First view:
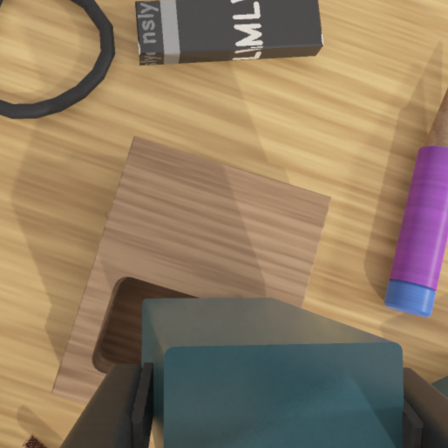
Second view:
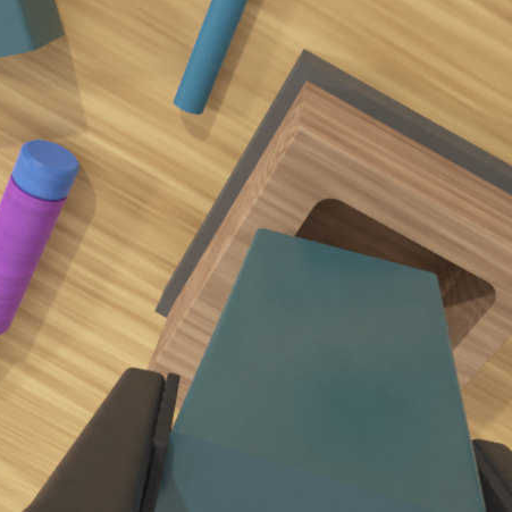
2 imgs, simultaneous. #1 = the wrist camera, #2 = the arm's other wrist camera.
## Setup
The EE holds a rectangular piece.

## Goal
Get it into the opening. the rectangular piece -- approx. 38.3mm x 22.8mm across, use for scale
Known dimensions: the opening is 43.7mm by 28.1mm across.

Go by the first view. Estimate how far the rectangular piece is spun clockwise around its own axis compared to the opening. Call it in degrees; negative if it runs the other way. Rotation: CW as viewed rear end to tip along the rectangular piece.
-16.9
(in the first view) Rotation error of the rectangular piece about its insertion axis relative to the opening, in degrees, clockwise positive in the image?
-16.9
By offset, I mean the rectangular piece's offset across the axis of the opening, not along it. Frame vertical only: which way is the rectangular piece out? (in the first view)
Toward the top
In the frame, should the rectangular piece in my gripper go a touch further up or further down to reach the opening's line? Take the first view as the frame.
down
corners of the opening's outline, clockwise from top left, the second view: (323, 191), (504, 291), (426, 381), (257, 291)
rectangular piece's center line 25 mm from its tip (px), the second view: (325, 359)
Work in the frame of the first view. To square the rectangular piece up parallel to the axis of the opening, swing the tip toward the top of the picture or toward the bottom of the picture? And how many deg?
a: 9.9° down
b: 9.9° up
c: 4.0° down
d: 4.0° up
c
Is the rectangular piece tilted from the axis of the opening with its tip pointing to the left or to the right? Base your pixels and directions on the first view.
left
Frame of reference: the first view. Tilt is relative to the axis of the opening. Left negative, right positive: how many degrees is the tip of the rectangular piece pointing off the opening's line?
-3.6°
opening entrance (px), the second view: (377, 291)
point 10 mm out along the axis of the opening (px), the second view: (379, 316)
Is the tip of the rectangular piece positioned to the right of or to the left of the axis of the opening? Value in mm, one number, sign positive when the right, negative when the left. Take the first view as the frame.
9.5
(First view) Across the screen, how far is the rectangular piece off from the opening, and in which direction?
9.5 mm to the right
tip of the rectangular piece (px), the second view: (332, 298)
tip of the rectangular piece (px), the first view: (210, 338)
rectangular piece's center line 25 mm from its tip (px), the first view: (228, 357)
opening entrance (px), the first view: (175, 342)
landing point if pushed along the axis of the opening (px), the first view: (208, 337)
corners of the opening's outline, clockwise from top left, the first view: (118, 273), (260, 316), (234, 412), (87, 368)
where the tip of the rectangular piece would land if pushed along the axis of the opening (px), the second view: (332, 285)
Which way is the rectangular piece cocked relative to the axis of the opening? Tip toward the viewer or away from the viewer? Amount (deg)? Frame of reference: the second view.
away, 4.9°
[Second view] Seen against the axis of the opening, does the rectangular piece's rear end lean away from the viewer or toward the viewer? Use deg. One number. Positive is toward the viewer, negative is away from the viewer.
4.9
